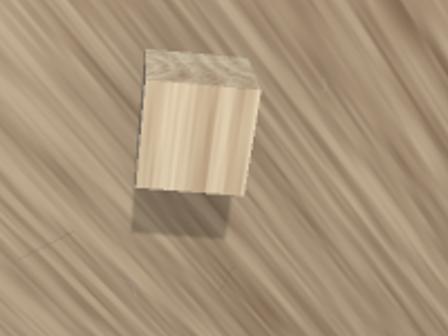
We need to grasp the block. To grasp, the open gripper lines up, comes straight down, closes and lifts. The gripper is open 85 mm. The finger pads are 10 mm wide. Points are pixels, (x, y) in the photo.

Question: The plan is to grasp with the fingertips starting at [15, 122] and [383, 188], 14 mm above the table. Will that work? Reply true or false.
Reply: true
